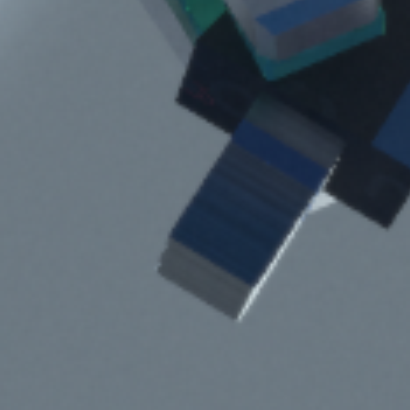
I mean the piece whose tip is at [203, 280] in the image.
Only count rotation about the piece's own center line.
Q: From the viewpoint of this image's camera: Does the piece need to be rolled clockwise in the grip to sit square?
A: No

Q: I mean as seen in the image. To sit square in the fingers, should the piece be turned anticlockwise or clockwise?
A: Anticlockwise

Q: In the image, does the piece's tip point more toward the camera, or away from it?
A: Toward

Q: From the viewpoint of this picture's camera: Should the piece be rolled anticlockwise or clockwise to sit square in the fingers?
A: Anticlockwise
